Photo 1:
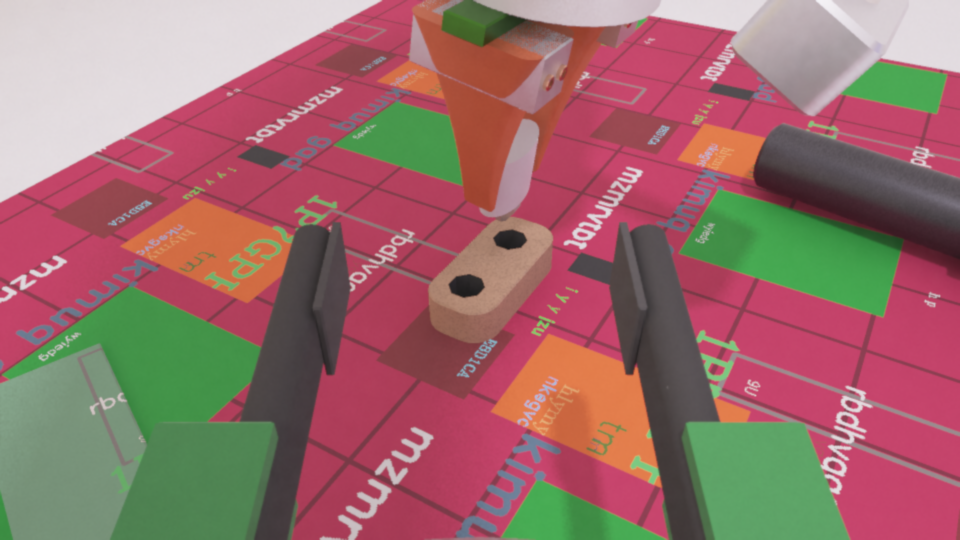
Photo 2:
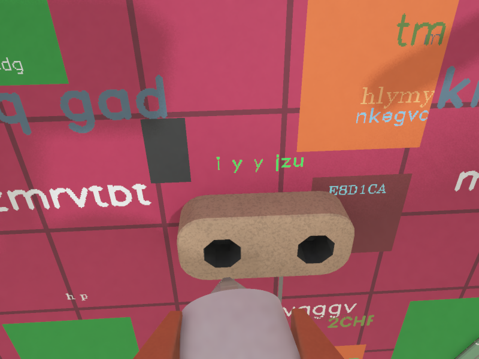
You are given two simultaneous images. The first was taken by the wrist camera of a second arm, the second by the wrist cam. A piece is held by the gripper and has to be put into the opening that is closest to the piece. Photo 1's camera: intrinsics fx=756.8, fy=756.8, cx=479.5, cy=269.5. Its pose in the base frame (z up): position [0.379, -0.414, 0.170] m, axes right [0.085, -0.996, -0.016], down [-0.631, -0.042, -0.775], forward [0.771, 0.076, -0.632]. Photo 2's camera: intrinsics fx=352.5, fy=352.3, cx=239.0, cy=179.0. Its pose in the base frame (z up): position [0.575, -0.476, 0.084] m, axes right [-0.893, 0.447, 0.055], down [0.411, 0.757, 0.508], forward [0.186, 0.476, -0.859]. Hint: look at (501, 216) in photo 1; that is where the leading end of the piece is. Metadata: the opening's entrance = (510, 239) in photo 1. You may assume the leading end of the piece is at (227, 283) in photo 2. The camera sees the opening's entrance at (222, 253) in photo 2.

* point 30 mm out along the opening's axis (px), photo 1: (510, 172)
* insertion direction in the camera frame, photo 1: [0.02, 0.77, 0.63]
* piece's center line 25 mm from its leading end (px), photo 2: (237, 345)
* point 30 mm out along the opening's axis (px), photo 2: (223, 332)
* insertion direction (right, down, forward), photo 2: [-0.05, -0.51, 0.86]
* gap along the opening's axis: 10.2 mm
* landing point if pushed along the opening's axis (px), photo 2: (226, 260)
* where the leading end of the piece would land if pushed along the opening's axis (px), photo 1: (501, 238)

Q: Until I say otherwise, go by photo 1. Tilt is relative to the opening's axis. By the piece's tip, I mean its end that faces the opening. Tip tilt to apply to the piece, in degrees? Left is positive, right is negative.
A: -6°

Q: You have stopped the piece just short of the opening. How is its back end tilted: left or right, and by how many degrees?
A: Right, 6°

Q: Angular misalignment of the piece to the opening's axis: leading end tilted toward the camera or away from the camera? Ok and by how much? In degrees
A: away, 9 deg

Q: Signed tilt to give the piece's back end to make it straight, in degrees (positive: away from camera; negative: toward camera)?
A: +9°

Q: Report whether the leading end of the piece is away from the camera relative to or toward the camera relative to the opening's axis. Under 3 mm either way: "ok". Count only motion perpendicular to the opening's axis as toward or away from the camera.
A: ok

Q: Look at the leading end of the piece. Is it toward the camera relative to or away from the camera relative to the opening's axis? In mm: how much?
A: away, 0.5 mm

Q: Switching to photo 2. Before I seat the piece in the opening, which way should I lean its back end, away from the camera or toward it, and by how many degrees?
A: Away from the camera, by 10 degrees.

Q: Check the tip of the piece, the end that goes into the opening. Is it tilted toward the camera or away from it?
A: Away from it
